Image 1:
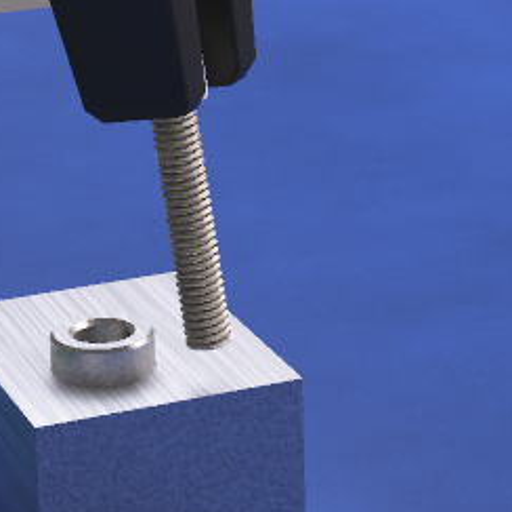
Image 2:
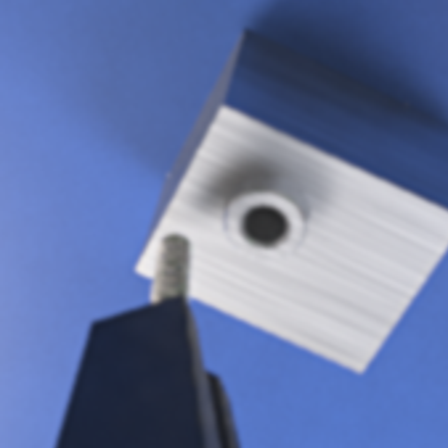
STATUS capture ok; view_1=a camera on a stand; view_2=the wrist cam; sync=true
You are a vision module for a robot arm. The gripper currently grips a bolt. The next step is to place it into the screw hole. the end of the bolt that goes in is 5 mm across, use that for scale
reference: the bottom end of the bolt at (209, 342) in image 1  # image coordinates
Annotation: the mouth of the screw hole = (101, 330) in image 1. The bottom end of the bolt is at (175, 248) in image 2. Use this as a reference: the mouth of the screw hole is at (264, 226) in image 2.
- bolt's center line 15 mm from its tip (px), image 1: (187, 205)
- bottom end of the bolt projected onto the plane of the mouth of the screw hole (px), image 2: (175, 246)
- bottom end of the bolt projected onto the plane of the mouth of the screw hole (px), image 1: (209, 346)
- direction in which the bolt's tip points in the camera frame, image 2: [0.05, -0.54, 0.84]
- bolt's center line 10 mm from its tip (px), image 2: (171, 285)
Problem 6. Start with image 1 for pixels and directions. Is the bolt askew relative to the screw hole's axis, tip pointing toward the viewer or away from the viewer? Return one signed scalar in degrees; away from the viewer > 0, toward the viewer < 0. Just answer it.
-2
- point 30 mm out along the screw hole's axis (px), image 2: (236, 360)
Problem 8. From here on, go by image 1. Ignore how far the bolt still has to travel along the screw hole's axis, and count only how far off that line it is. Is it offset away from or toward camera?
Toward
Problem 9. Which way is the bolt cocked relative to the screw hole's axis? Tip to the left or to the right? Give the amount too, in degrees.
7° right
